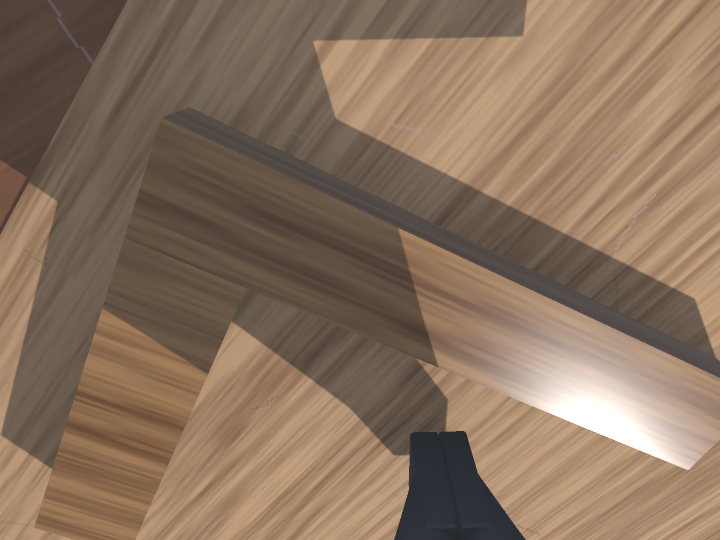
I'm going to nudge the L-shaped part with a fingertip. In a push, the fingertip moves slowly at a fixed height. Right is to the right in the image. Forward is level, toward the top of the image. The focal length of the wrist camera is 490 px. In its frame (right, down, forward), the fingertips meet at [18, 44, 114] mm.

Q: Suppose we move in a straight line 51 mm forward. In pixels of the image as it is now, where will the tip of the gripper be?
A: [453, 256]

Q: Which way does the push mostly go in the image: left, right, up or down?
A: up

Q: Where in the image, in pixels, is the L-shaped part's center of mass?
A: [331, 344]

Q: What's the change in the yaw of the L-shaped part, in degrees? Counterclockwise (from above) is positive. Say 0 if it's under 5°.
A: 23

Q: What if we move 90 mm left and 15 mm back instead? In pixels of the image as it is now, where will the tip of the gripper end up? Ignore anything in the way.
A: [64, 509]
